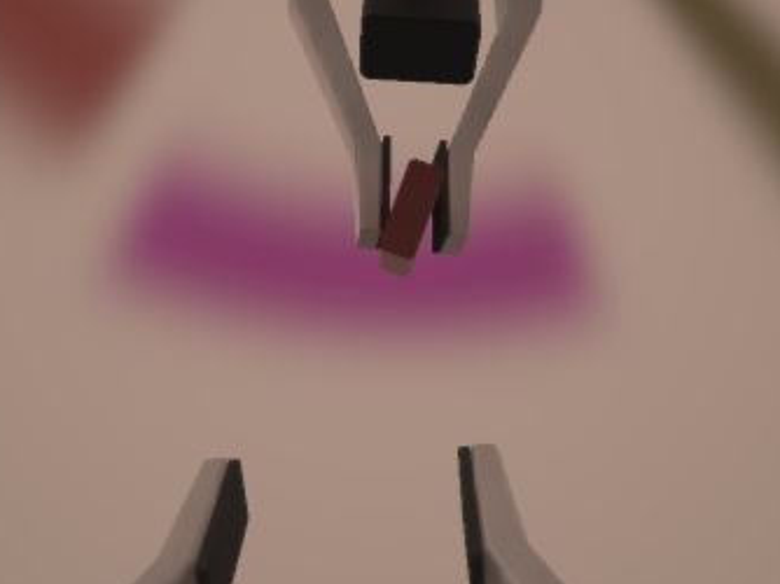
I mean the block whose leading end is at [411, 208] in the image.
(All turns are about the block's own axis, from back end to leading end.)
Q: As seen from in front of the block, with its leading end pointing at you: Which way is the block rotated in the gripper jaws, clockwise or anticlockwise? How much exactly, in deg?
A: Clockwise, 17 degrees
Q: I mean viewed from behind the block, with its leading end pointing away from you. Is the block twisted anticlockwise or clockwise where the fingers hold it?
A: Anticlockwise
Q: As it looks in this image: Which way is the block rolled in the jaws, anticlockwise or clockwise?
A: Clockwise
